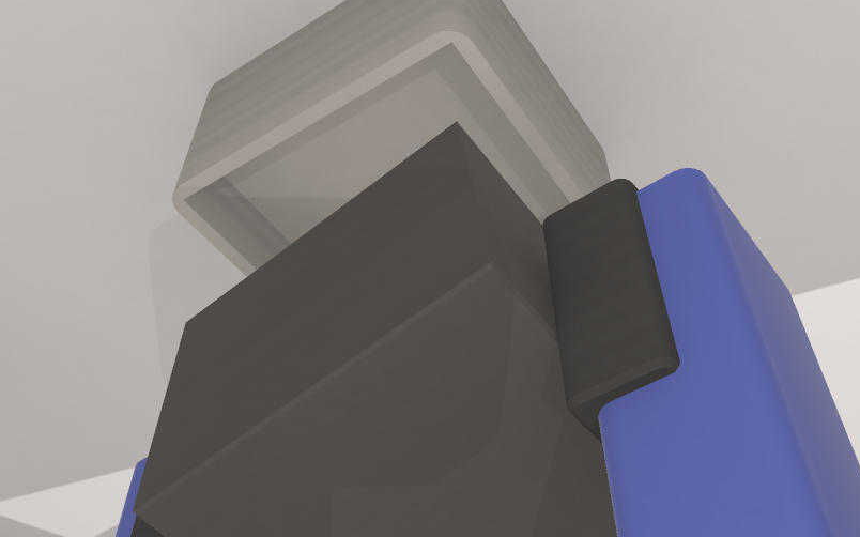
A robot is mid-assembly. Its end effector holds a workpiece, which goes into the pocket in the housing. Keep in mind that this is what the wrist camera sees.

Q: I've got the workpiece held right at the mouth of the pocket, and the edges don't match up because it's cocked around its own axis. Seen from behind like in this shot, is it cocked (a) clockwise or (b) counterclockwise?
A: b

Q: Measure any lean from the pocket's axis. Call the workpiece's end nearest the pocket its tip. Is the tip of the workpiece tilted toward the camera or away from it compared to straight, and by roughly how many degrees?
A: Away from the camera, 12°

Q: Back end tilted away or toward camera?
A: toward

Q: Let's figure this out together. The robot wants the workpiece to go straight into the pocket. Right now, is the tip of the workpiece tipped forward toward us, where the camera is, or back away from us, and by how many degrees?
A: Back away from us, 12 degrees.

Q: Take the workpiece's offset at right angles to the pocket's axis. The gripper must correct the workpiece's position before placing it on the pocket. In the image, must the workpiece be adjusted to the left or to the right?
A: To the left

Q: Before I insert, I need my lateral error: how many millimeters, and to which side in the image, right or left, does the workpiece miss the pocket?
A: 2.3 mm, right

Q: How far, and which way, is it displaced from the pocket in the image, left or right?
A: 2.3 mm right

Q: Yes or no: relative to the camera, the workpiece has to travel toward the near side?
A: Yes

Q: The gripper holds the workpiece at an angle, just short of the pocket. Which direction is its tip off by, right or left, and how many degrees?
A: Left, 4 degrees
